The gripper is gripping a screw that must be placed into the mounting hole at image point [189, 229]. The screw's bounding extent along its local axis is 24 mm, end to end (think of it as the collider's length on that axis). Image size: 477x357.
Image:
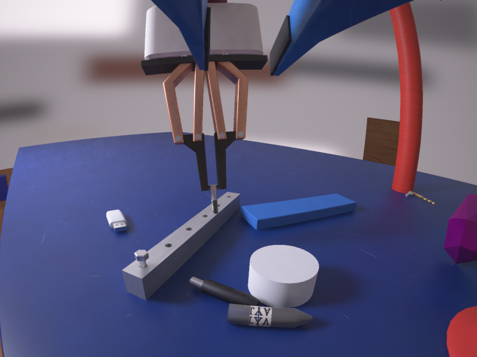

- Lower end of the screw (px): (215, 213)
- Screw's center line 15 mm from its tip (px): (214, 195)
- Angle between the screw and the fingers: 5°
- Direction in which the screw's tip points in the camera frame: [0.06, 0.99, 0.14]
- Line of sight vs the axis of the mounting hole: 63°
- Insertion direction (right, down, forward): [-0.04, 0.97, 0.26]
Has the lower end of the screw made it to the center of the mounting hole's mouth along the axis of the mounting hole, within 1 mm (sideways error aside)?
No
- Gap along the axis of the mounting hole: 11 mm
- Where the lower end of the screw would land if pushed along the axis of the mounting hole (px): (215, 224)
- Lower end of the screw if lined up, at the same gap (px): (188, 217)
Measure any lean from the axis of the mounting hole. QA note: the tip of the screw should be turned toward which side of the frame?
Left
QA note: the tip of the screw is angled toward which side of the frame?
Right
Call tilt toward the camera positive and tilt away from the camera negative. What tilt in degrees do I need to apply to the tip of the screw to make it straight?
-8°
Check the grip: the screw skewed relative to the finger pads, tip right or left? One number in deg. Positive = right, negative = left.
0
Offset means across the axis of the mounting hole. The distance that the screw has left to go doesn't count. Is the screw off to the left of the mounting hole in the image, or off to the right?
It's off to the right.
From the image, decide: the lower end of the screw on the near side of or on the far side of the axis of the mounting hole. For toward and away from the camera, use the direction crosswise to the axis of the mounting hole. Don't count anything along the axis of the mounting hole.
Far side
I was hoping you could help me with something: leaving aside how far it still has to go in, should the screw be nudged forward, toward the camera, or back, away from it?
forward
